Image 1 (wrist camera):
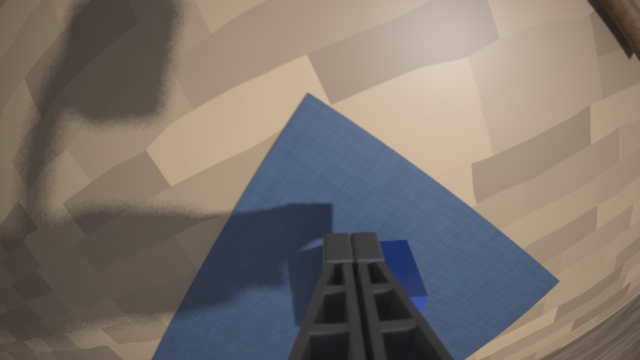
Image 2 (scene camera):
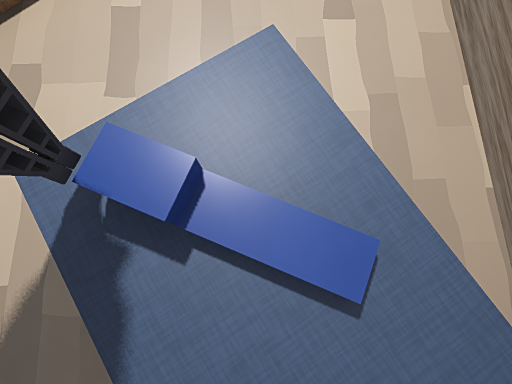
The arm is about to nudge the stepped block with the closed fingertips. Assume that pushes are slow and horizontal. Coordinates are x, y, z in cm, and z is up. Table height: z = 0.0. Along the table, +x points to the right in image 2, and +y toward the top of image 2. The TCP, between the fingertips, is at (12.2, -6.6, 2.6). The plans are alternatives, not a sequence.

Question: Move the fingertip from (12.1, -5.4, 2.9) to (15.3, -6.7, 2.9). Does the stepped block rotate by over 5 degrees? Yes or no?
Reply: No

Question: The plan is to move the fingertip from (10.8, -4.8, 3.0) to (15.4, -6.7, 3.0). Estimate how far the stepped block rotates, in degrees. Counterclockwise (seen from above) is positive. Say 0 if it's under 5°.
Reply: 0

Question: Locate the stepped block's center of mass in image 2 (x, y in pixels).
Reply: (209, 205)

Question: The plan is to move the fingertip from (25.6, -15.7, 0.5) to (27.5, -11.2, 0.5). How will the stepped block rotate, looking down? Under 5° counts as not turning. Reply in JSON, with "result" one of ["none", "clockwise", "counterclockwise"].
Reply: {"result": "counterclockwise"}

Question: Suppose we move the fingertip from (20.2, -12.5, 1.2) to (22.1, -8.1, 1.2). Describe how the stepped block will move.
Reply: It slides, and turns counterclockwise by about 30° (seen from above).

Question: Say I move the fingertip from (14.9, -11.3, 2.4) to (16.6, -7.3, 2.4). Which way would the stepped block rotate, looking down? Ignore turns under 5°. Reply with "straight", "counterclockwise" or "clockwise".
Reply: clockwise

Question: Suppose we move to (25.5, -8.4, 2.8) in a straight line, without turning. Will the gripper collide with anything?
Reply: Yes

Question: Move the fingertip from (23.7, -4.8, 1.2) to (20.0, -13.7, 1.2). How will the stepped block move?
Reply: It slides, and turns clockwise by about 50° (seen from above).

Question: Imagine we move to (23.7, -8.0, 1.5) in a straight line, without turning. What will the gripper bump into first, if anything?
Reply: The stepped block

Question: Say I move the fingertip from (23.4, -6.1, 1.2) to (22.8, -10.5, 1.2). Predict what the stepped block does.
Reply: It slides, and turns clockwise by about 25° (seen from above).

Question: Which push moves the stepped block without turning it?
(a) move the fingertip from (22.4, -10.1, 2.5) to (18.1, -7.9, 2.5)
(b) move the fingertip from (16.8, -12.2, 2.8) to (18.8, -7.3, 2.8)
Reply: (a)

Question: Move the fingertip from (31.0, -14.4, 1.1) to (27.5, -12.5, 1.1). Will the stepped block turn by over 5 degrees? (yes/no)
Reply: no
